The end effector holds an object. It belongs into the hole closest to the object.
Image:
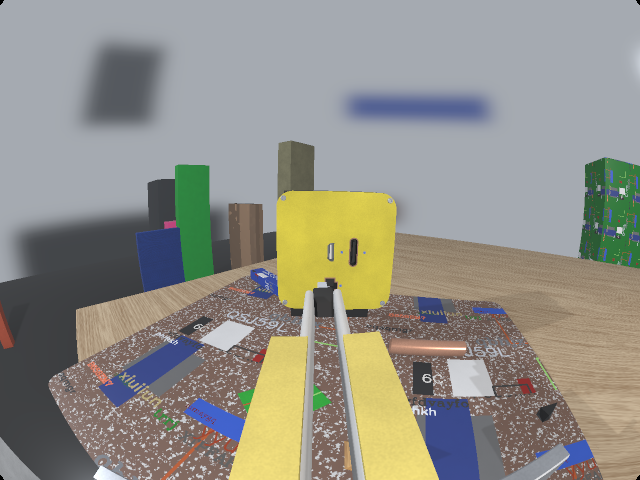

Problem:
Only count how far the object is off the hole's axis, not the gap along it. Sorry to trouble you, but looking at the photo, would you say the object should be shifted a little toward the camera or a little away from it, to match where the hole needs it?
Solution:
away
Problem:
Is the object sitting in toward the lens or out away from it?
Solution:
in
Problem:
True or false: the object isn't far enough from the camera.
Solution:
True
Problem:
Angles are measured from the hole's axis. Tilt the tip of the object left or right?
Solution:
Right
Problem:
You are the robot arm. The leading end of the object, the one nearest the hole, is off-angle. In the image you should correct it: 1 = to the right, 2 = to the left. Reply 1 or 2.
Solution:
1
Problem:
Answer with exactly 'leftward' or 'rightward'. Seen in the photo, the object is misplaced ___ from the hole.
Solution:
leftward
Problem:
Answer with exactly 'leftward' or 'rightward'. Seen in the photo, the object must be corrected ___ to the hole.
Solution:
rightward
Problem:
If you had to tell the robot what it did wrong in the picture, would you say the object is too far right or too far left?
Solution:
I'd say it's too far left.
